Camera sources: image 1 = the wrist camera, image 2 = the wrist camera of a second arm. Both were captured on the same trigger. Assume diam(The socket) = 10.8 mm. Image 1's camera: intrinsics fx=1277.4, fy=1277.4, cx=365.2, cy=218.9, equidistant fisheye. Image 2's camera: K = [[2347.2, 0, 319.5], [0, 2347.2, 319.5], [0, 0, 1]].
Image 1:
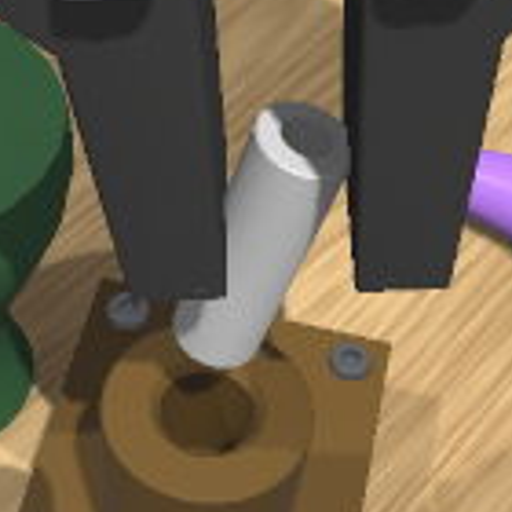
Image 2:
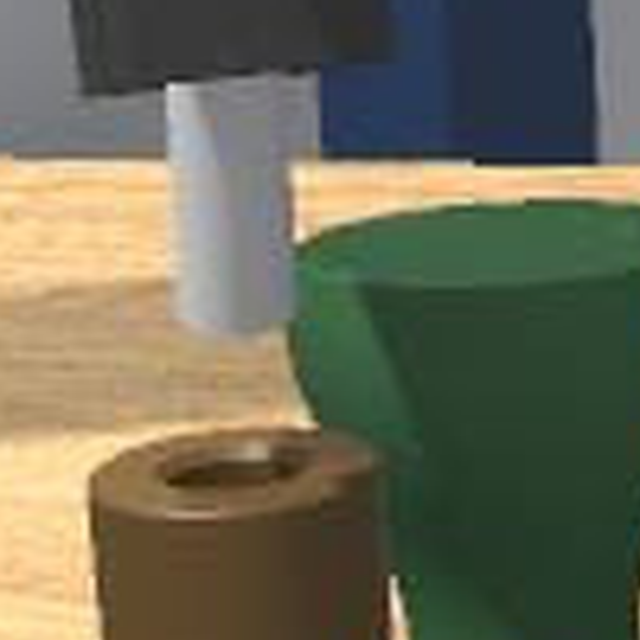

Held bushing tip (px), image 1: (216, 330)
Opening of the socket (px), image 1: (208, 406)
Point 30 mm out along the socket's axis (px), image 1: (230, 228)
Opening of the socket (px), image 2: (232, 466)
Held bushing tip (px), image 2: (237, 312)
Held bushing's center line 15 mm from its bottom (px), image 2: (229, 130)
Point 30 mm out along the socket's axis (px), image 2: (200, 89)
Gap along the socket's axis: 12.4 mm
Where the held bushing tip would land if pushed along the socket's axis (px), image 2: (250, 464)
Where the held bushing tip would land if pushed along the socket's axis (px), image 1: (208, 396)

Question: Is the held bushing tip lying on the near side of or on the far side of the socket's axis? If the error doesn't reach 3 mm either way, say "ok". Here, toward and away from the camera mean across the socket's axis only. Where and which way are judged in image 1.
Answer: ok

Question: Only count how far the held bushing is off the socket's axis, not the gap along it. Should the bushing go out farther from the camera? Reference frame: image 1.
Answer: No

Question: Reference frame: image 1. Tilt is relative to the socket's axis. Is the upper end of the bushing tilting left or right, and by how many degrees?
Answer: Right, 11 degrees

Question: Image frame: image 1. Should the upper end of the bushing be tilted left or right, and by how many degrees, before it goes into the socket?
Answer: Left, 11 degrees

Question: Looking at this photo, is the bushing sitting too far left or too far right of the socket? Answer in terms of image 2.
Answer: It's sitting too far right.

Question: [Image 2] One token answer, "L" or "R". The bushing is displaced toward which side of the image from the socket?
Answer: R
